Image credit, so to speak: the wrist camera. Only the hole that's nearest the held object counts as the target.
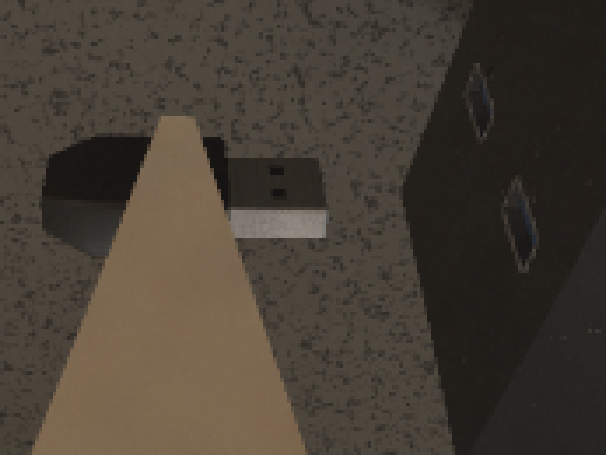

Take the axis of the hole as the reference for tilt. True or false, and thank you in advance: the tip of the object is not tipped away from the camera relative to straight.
True

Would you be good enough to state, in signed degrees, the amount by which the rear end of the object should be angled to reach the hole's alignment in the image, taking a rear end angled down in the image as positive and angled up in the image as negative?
-9°

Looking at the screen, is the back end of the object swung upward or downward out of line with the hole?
downward

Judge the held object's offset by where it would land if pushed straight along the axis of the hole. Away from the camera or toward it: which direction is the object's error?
Toward the camera.

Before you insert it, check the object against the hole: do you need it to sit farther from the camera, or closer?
Farther
